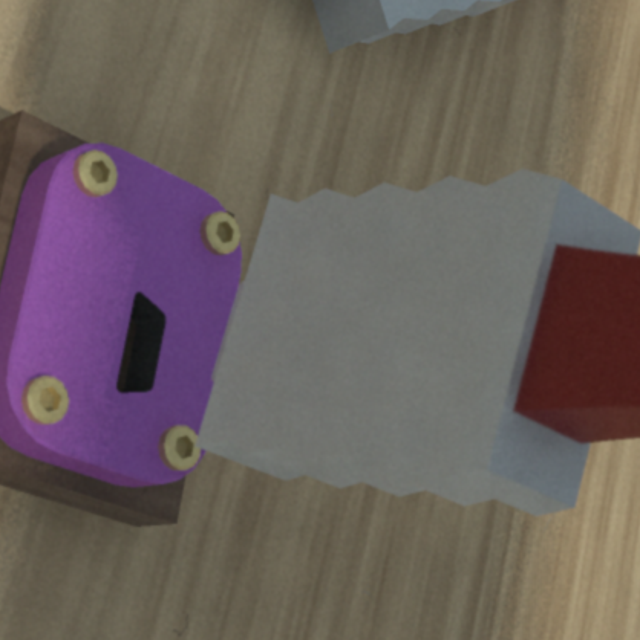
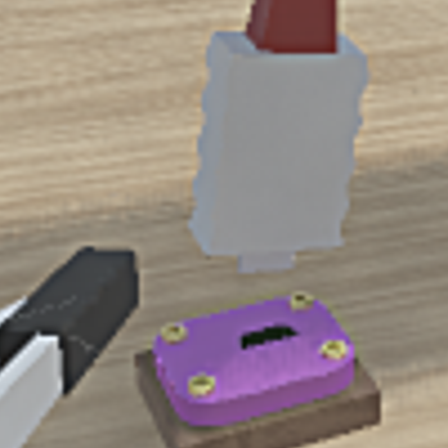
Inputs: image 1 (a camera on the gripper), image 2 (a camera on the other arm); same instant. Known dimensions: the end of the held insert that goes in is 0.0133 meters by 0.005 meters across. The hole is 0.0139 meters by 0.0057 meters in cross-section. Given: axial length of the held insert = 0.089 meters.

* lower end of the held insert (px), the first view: (240, 337)
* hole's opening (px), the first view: (142, 346)
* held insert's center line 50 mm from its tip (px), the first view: (548, 344)
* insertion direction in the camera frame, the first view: [-0.67, 0.13, 0.73]
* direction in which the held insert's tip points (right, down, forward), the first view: [-0.64, -0.02, 0.77]
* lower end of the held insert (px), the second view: (262, 266)
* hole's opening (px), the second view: (266, 335)
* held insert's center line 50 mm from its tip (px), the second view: (289, 55)
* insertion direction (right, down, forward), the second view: [-0.03, 0.86, 0.51]
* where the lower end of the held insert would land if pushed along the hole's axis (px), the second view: (265, 329)
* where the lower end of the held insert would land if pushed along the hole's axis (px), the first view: (155, 355)
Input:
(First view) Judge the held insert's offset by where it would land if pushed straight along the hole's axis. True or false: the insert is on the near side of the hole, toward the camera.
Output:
False
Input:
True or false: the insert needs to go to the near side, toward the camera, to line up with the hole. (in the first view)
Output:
True
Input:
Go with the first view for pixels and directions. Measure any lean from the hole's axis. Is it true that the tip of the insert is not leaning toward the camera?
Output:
Yes
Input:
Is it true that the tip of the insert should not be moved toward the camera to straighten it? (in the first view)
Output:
No
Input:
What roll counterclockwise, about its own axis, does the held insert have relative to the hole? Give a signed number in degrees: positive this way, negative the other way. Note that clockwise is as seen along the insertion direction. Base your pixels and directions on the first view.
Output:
-1
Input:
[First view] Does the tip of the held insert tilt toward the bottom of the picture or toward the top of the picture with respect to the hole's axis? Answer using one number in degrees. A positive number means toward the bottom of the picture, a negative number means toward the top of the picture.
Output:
-8
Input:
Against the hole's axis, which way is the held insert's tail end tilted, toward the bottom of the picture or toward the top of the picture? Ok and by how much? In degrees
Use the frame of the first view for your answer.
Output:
down, 8 degrees
